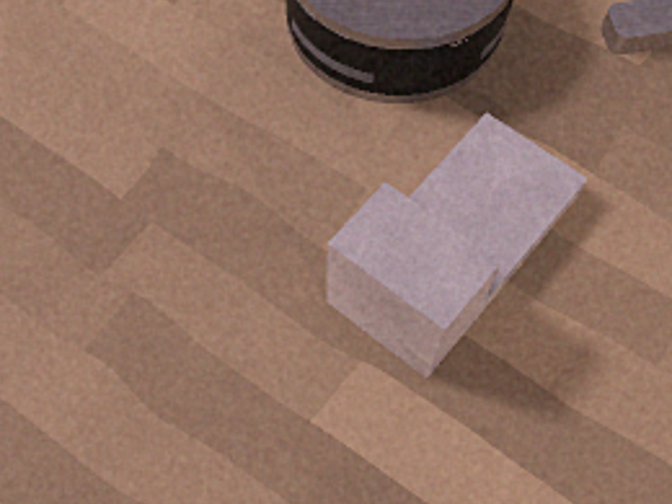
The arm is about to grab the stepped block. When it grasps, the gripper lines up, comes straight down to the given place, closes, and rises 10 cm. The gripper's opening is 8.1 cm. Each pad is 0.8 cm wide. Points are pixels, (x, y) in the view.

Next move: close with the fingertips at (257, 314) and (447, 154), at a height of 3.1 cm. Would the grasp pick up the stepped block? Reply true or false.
true
